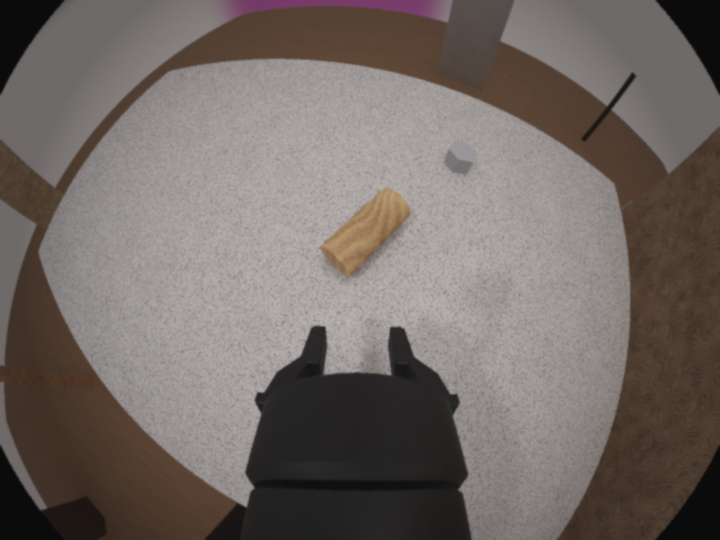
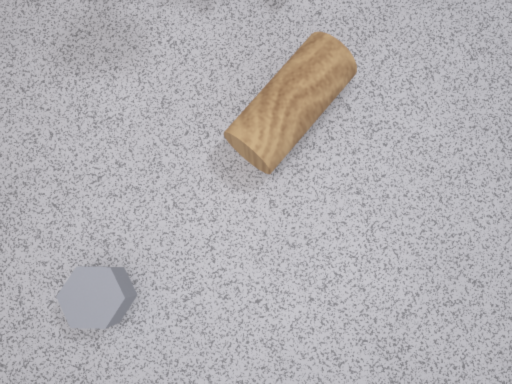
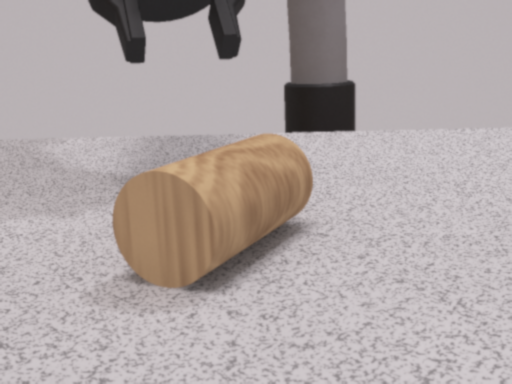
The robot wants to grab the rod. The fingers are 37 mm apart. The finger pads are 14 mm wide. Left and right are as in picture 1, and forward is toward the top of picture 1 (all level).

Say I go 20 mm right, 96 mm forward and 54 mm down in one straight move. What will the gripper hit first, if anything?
The rod
